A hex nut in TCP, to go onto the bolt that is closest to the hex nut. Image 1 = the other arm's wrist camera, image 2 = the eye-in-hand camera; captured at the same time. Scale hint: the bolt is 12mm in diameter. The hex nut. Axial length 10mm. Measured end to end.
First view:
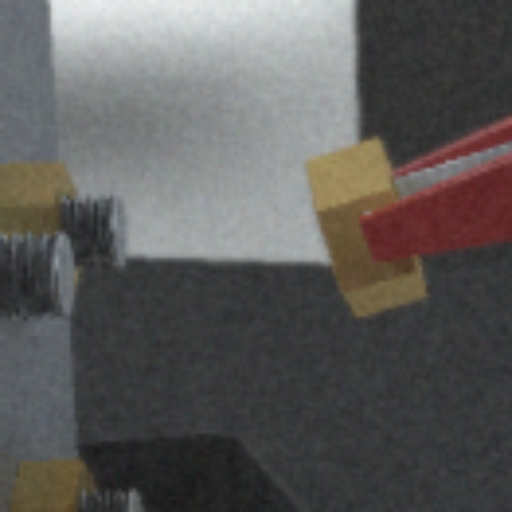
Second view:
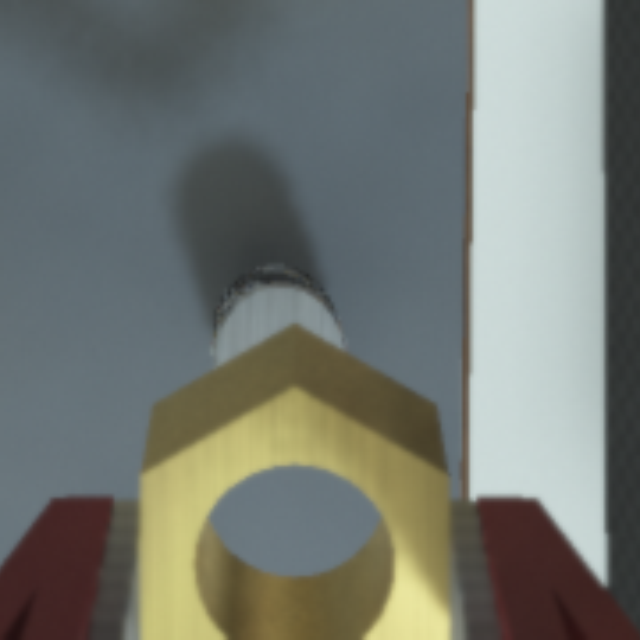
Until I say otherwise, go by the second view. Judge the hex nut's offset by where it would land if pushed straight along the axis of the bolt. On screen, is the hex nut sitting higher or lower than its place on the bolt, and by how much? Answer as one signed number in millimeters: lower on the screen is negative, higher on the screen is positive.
-3.8 mm
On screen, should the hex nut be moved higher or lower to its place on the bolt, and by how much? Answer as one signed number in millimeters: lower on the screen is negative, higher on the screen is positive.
+3.8 mm
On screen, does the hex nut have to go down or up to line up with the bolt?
Up
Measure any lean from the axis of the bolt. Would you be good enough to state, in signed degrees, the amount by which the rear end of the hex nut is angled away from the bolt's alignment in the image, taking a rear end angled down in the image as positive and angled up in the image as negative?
+16°
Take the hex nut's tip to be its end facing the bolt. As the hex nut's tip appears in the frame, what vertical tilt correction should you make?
Tip tilted down
